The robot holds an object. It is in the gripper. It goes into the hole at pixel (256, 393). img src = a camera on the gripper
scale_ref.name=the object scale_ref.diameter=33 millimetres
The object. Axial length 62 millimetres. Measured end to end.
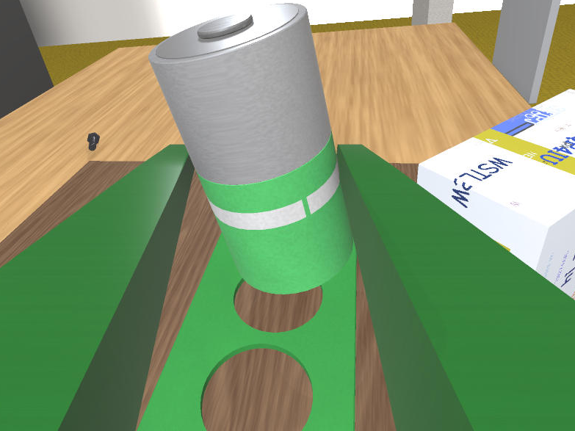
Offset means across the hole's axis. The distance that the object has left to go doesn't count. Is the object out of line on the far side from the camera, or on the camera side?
On the far side from the camera, 13.8 mm.

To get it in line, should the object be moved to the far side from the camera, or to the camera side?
To the camera side, 13.8 mm.

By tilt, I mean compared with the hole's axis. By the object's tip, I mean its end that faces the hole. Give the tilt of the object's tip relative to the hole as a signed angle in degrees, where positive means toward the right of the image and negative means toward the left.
+8°

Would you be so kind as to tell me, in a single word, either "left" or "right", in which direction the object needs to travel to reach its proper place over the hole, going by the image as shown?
left

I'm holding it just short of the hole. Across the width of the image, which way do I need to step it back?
To the left.
